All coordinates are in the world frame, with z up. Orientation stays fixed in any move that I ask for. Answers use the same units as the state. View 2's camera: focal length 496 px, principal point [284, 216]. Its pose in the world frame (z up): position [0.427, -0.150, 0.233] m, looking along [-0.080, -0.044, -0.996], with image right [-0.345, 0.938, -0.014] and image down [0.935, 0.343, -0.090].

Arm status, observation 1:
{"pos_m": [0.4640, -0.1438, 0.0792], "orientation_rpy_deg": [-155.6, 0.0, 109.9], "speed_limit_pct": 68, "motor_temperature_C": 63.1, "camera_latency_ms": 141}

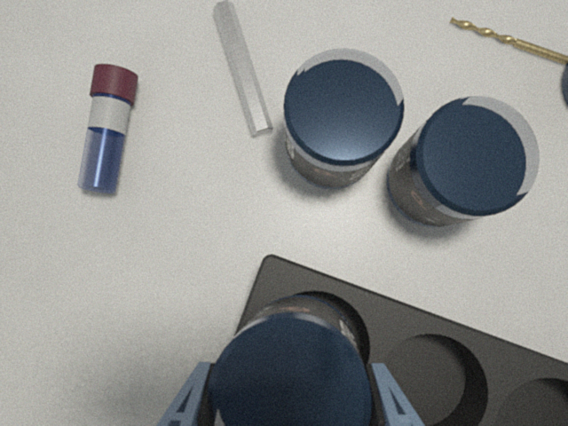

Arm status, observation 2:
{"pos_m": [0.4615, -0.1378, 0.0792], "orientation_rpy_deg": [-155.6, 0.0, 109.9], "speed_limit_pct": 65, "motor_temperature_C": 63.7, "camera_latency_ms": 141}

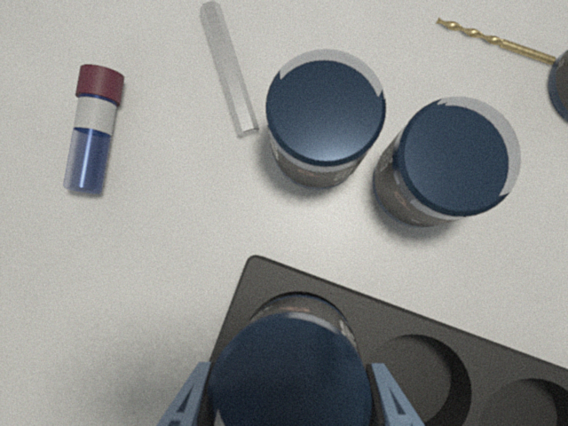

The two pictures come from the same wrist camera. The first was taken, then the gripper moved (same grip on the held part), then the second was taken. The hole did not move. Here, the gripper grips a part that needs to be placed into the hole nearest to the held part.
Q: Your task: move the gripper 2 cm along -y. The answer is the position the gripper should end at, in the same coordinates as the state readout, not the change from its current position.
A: [0.4615, -0.1578, 0.0792]

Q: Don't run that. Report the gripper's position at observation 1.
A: [0.4640, -0.1438, 0.0792]
